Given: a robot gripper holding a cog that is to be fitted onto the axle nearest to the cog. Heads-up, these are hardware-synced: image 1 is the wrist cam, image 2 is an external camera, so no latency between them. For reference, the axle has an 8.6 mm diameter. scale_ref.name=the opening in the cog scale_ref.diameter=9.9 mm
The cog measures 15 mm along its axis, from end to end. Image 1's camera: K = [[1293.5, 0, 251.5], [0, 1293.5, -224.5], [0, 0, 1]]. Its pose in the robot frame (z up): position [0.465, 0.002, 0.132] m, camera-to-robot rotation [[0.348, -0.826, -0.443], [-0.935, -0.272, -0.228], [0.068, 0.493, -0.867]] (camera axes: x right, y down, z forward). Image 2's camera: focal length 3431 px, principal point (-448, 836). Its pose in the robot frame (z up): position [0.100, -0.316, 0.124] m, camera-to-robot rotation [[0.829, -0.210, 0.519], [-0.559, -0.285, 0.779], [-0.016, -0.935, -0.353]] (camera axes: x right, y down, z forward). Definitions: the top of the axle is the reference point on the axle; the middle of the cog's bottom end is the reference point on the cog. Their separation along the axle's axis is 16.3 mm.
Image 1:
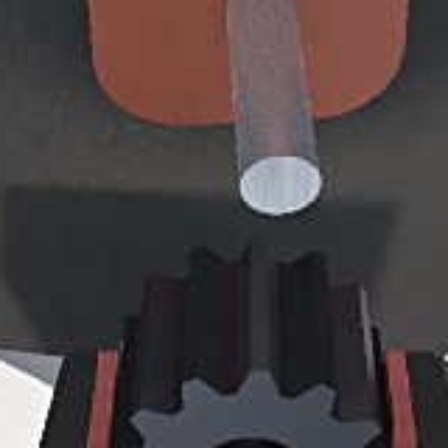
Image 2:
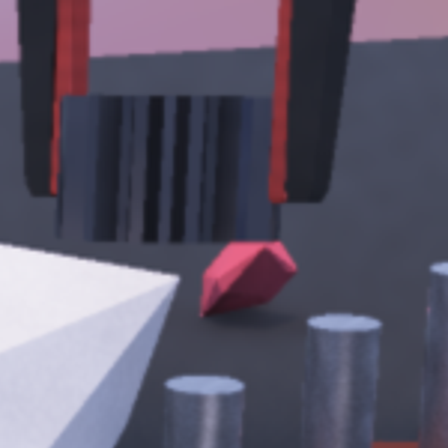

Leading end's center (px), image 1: (251, 340)
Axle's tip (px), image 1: (280, 185)
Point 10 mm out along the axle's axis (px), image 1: (289, 263)
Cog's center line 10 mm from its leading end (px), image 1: (251, 427)
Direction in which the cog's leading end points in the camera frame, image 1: [0.00, -0.37, 0.93]
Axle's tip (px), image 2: (205, 384)
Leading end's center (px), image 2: (166, 239)
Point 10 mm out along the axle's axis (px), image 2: (209, 295)
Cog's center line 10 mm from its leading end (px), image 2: (170, 147)
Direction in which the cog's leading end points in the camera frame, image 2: [-0.01, 0.98, 0.20]
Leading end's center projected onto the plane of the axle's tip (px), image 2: (159, 385)
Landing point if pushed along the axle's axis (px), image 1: (241, 206)

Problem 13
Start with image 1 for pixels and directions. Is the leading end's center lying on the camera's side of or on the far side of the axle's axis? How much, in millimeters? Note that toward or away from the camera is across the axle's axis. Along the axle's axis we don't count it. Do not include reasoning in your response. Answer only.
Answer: 2.6 mm to the far side

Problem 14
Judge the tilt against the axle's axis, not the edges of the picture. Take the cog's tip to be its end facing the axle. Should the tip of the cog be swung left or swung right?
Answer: It should be swung left.

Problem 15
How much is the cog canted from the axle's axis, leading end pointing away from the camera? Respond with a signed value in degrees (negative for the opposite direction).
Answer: 8

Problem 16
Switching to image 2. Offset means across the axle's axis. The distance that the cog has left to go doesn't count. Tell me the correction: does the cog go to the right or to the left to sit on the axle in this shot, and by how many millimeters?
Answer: To the right, 5.0 millimeters

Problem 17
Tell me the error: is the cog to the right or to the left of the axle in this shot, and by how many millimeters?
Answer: To the left, 5.0 millimeters
